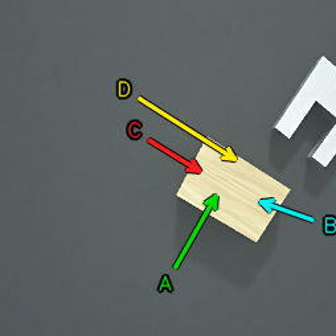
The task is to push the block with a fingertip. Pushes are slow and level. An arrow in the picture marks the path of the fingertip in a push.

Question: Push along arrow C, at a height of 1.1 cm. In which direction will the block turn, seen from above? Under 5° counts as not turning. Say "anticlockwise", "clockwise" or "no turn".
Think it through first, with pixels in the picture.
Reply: The push goes from (149, 140) to (199, 170).
In the picture, it goes mostly right.
The center of mass is at (231, 191).
The push's line passes through the center of mass.
Pushing right, through the center of mass, slides it with almost no turn.
Answer: no turn
